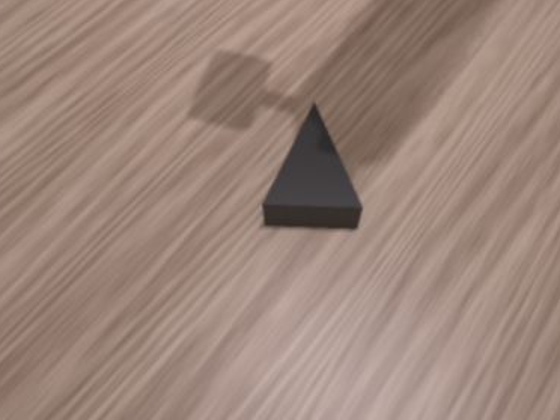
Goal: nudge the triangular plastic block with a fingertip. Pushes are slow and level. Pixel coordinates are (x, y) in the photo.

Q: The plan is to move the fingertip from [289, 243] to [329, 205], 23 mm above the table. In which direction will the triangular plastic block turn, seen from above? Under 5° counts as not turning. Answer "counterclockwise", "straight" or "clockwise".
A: counterclockwise
